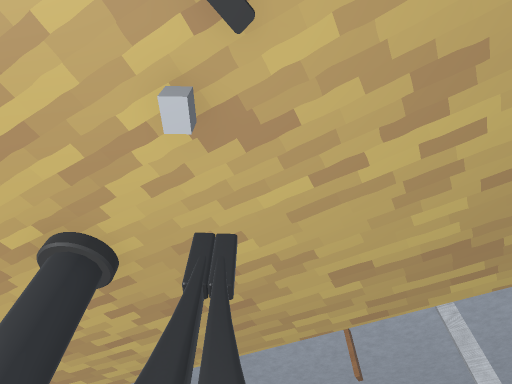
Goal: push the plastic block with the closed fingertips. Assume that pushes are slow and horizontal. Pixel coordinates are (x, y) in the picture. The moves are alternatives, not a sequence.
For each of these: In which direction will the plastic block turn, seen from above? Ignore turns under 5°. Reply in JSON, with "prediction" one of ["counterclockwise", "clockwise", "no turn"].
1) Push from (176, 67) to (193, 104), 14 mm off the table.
{"prediction": "clockwise"}
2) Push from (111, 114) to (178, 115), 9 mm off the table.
{"prediction": "counterclockwise"}
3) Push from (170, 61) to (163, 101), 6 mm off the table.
{"prediction": "counterclockwise"}
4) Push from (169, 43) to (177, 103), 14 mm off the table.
{"prediction": "no turn"}
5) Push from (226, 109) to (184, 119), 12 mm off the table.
{"prediction": "clockwise"}
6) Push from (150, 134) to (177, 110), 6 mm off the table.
{"prediction": "counterclockwise"}
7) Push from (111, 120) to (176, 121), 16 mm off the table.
{"prediction": "counterclockwise"}
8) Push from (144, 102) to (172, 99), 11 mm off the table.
{"prediction": "clockwise"}
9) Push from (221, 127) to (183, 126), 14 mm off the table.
{"prediction": "clockwise"}
